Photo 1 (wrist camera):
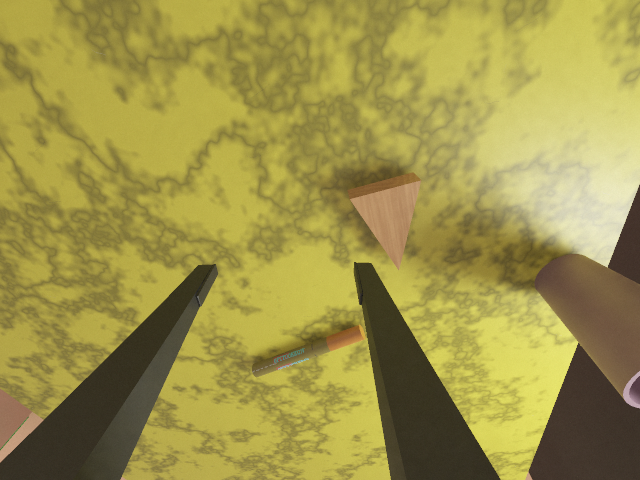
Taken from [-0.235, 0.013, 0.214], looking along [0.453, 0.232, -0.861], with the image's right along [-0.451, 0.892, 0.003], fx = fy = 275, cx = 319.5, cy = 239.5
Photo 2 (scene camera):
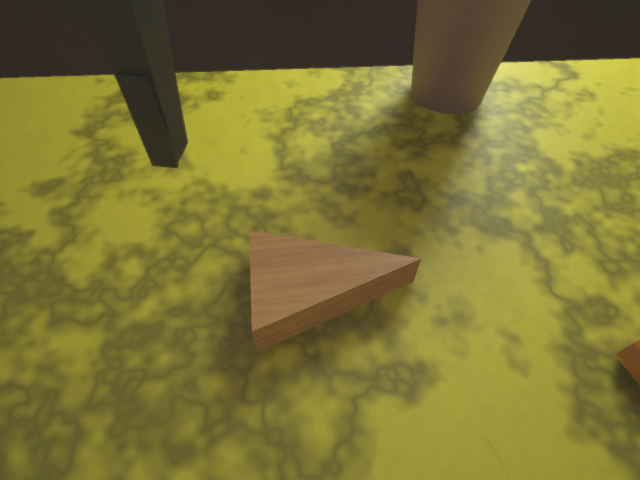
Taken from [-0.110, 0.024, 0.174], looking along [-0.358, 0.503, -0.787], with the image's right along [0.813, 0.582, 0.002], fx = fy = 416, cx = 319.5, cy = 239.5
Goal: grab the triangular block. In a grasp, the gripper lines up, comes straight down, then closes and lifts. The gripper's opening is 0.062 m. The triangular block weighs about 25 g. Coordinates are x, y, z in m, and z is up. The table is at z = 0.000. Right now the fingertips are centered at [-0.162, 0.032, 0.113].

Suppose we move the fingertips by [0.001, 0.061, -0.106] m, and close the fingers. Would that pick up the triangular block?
No.

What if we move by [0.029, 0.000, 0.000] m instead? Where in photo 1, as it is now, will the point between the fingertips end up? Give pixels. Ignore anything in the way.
[262, 309]

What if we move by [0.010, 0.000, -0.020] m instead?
[281, 259]

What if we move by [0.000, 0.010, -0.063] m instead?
[310, 216]
